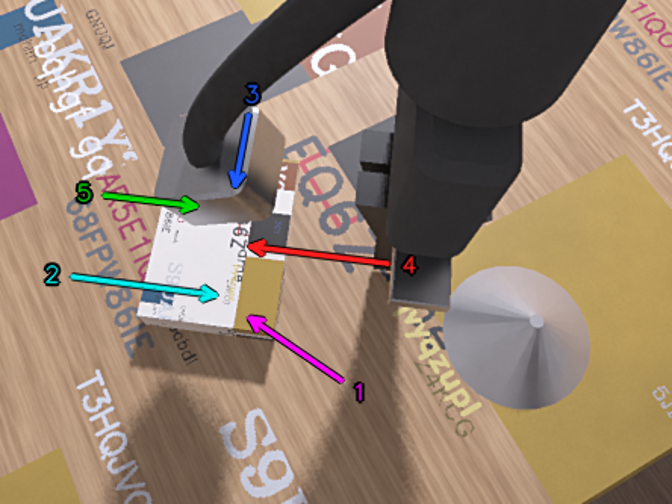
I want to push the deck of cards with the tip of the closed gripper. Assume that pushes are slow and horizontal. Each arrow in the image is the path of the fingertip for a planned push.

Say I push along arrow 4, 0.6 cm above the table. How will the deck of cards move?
It slides along with almost no turn.

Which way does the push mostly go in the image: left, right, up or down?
left

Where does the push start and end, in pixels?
From [387, 263] to [251, 246]
